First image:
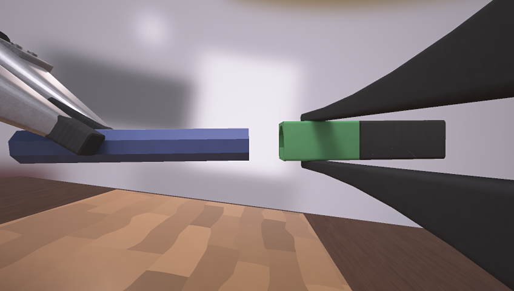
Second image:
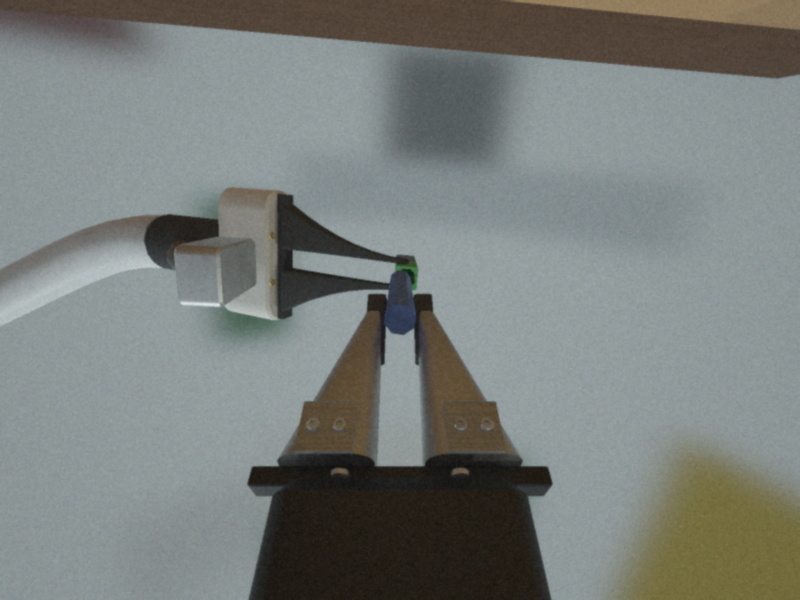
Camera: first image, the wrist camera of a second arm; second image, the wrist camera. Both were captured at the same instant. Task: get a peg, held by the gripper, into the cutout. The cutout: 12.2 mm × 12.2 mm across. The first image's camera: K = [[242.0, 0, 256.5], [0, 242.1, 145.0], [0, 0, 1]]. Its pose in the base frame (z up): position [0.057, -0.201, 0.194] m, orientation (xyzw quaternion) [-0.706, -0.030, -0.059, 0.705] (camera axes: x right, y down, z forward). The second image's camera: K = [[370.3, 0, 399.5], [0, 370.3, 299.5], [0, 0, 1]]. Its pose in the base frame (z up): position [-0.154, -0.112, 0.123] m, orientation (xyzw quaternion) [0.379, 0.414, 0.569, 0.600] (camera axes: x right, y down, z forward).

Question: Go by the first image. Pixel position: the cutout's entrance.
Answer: [281, 141]

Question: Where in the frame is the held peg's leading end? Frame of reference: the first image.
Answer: [248, 144]

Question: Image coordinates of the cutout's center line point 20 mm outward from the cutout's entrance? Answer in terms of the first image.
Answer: [230, 141]

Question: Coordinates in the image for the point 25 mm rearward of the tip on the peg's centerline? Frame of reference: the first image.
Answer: [182, 144]

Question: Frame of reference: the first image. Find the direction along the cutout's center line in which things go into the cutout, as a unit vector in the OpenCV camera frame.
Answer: [1.00, -0.01, 0.04]

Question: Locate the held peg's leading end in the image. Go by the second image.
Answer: [400, 280]

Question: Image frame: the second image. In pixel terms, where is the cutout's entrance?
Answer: [405, 278]

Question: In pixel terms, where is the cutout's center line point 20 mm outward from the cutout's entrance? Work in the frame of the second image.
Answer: [406, 284]

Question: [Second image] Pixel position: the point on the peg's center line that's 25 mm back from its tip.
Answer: [400, 288]

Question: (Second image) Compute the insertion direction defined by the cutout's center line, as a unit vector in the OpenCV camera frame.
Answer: [0.00, -0.24, 0.97]

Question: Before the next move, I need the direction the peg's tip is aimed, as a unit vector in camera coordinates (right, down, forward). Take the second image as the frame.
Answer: [0.00, -0.24, 0.97]

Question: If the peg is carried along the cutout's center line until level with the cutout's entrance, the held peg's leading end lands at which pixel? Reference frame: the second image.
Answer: [400, 276]

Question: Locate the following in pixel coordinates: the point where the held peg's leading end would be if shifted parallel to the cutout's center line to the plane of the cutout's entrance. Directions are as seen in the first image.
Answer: [282, 143]

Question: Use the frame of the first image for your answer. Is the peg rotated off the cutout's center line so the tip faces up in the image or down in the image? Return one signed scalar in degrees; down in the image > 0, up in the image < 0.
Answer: 0.0

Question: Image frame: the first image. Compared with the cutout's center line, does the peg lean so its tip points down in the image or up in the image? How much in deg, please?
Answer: 0.0°

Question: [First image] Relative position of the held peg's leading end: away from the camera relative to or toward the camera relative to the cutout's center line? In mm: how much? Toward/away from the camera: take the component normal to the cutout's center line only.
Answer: 3.8 mm toward

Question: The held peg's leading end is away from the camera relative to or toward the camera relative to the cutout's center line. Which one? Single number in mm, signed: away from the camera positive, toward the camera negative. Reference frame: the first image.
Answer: -3.8
